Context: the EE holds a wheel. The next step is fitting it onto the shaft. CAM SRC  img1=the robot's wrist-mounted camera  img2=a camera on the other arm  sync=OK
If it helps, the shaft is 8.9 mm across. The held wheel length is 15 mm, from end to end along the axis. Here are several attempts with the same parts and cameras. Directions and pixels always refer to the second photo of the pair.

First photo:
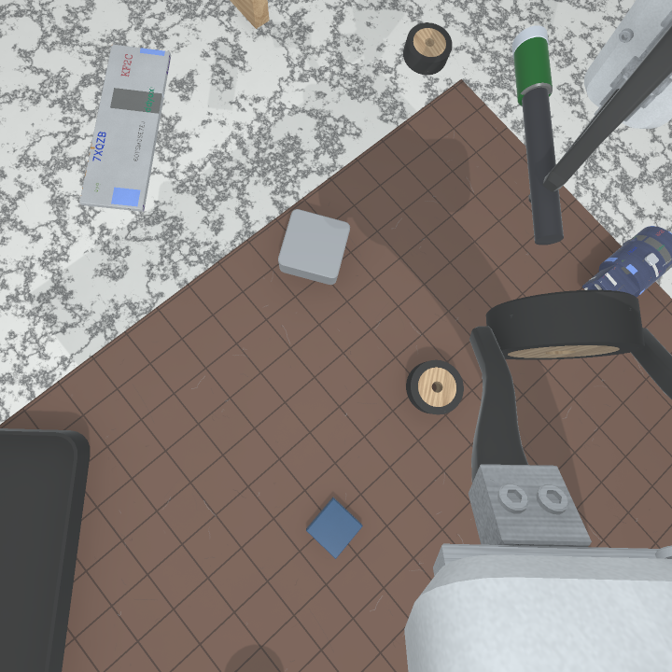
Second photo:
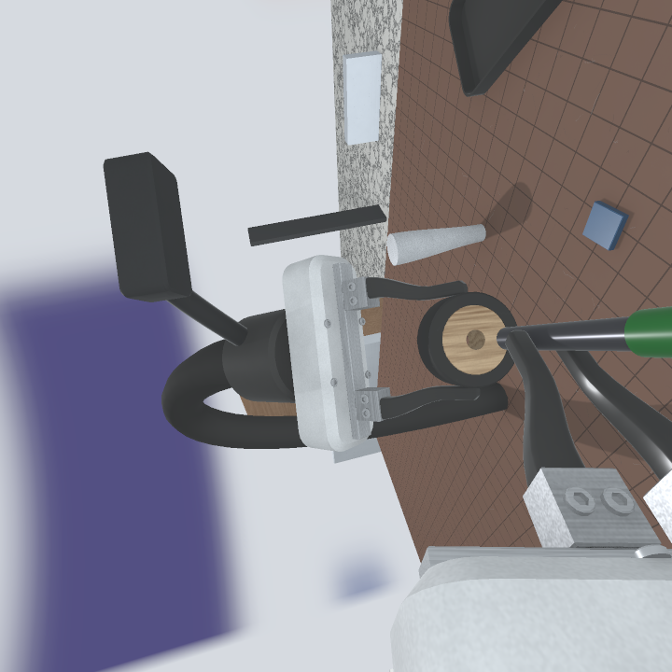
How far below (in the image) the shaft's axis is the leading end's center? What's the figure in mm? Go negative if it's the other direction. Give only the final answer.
0
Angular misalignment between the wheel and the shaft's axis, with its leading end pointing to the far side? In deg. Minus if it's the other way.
0
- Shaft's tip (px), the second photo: (507, 338)
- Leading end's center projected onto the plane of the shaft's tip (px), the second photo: (507, 338)
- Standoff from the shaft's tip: 24 mm

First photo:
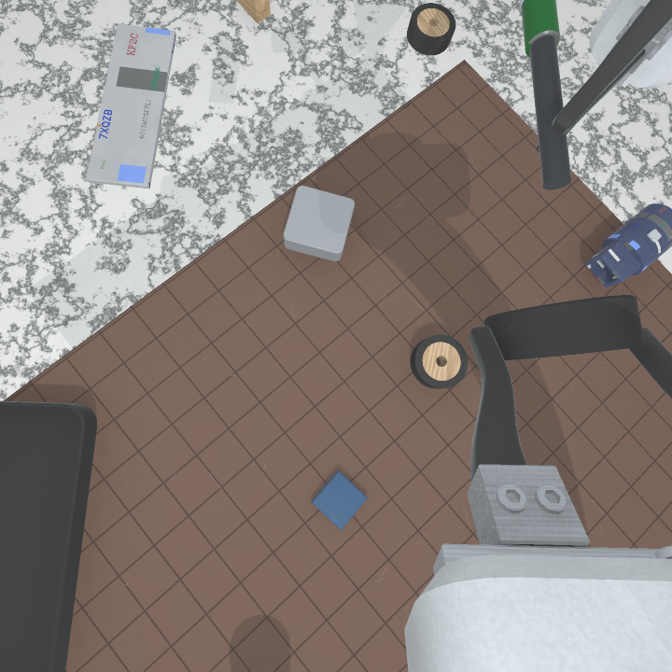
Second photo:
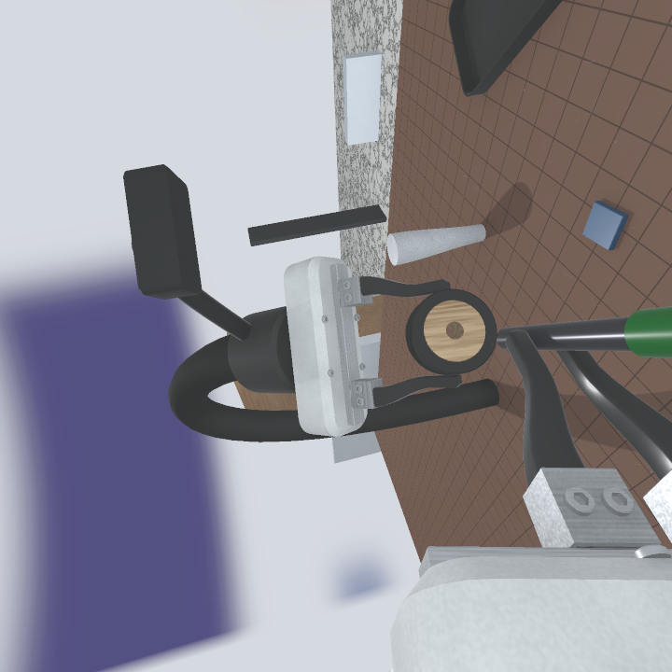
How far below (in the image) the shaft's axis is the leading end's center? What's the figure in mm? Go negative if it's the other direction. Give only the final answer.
-5
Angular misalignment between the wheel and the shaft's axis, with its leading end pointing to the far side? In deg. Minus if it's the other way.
-6
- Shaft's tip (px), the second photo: (507, 338)
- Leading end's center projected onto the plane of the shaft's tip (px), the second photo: (507, 325)
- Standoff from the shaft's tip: 45 mm

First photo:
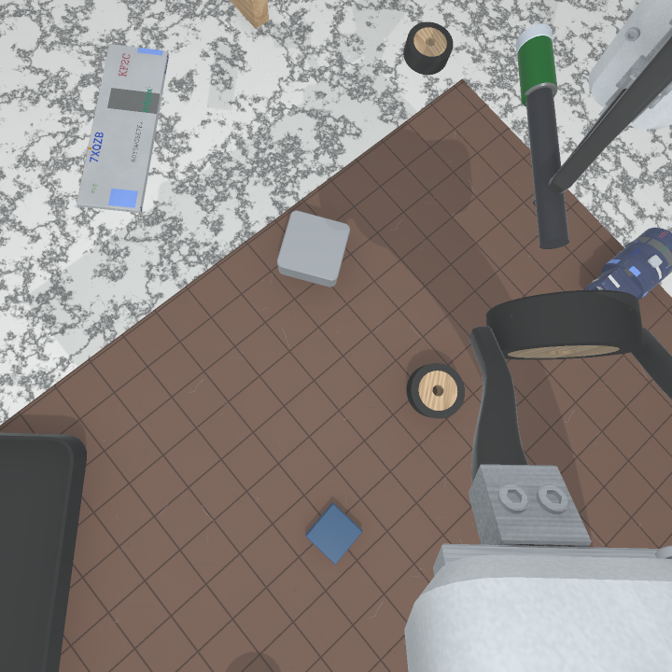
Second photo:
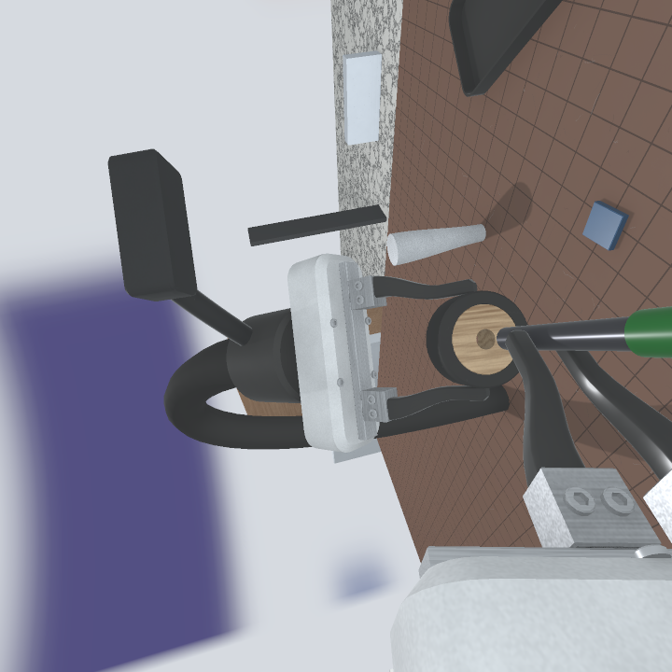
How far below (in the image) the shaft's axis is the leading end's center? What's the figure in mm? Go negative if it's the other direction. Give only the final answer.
0
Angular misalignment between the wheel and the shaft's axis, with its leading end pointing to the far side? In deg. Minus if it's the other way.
0
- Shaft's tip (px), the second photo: (507, 338)
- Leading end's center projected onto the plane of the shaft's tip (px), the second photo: (514, 338)
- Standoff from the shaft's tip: 21 mm
